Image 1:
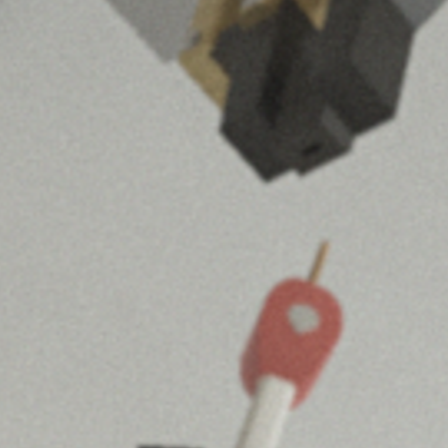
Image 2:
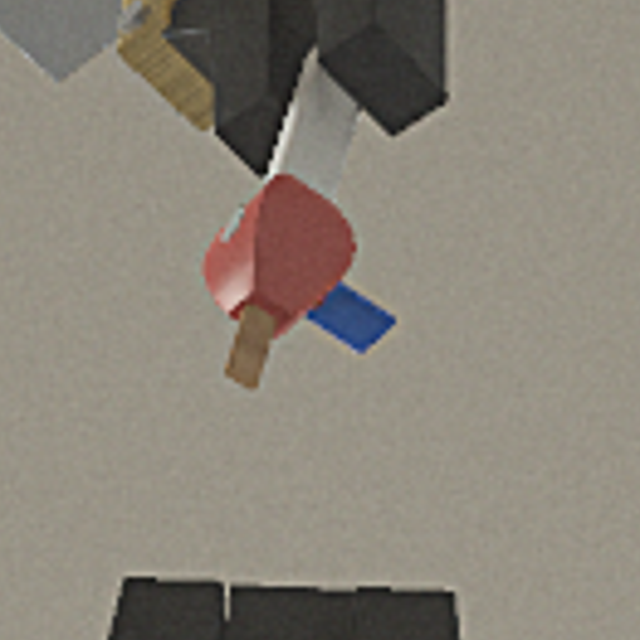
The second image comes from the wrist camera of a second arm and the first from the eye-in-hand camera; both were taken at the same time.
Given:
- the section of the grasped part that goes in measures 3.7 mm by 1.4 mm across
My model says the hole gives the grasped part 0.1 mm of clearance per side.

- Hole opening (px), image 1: [311, 150]
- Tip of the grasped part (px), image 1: [323, 248]
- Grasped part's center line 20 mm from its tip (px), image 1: [286, 353]
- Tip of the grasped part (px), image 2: [241, 379]
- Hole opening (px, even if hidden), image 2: [292, 614]
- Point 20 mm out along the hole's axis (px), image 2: [305, 445]
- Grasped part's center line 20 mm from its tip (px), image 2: [283, 243]
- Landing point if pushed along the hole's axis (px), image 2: [214, 609]
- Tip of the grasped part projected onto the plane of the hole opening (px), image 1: [344, 131]

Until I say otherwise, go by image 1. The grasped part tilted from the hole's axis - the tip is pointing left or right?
Right

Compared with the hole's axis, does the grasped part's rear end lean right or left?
Left

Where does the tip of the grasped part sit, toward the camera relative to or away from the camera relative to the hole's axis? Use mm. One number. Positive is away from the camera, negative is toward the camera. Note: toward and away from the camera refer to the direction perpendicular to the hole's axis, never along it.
-4.7

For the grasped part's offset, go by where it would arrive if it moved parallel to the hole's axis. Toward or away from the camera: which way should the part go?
Away from the camera

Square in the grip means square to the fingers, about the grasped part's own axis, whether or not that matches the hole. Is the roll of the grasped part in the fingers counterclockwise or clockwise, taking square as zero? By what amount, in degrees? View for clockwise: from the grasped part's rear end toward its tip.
Unclear from this view: probably between 28° clockwise and 4° counterclockwise. I'd look again from closer, or from another side.

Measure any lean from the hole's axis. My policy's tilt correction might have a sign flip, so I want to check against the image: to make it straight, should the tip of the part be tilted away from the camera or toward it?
The tip should be tilted away from the camera.

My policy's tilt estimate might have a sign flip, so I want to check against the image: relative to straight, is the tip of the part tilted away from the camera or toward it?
The tip is tilted toward the camera.

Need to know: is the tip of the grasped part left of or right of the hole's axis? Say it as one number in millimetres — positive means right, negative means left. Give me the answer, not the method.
4.5

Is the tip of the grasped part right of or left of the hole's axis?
Right

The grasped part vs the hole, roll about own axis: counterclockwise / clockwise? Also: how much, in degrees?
Hard to tell from this view: somewhere between 13° counterclockwise and 45° counterclockwise. A closer look or another angle would help.
